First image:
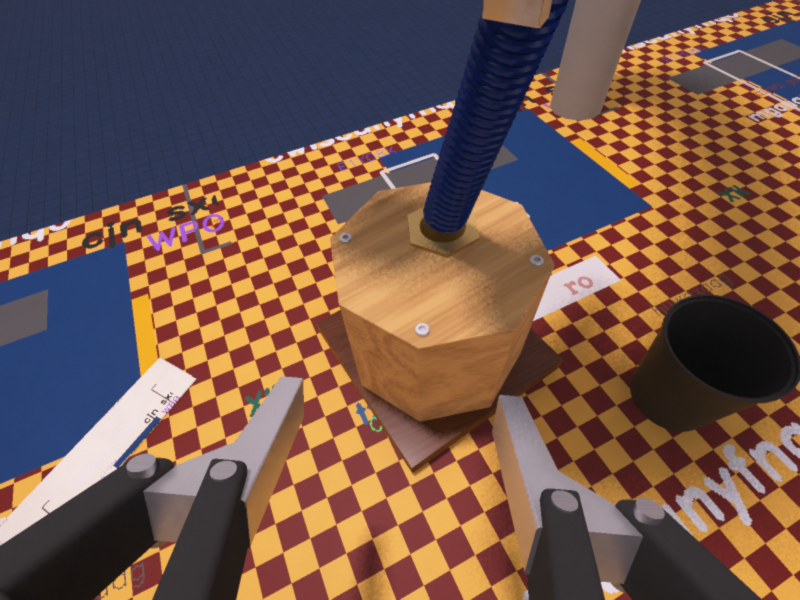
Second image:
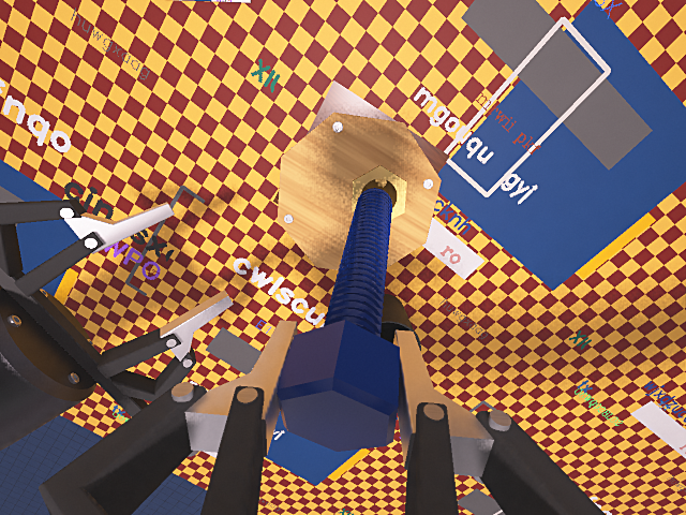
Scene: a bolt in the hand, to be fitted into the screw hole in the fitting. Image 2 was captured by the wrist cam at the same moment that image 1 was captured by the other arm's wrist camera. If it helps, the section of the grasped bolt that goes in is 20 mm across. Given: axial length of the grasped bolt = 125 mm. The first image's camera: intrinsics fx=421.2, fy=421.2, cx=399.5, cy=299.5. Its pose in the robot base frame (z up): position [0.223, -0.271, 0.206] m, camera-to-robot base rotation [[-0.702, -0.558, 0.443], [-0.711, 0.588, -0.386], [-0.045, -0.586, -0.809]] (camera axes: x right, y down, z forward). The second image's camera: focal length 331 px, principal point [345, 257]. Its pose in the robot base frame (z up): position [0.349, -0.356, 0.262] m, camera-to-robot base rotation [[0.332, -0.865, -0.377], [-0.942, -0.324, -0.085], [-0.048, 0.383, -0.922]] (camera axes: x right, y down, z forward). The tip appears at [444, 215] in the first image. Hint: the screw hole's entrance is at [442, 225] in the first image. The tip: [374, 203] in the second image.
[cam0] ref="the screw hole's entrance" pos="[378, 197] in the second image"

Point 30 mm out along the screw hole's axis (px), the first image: [445, 171]
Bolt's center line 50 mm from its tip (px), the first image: [478, 126]
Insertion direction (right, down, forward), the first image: [0.05, 0.59, 0.81]
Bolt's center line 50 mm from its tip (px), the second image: [365, 256]
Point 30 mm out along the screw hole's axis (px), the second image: [381, 210]
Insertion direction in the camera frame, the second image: [0.05, -0.38, 0.92]
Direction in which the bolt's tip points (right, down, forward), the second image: [0.15, -0.59, 0.79]
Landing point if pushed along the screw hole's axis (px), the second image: [374, 200]
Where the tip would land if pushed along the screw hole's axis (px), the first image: [443, 230]
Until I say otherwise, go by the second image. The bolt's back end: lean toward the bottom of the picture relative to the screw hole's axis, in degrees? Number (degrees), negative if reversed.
+13.9
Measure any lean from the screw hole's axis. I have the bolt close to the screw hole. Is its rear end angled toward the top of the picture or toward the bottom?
Bottom
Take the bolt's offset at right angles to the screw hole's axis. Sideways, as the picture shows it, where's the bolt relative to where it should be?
Too far left
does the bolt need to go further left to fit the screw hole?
no
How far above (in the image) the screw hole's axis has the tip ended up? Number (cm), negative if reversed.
-0.2
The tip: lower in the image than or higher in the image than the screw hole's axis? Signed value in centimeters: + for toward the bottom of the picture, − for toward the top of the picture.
+0.2
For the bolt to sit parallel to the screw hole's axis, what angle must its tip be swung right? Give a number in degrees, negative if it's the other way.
-6.1
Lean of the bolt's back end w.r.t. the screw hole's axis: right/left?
Left
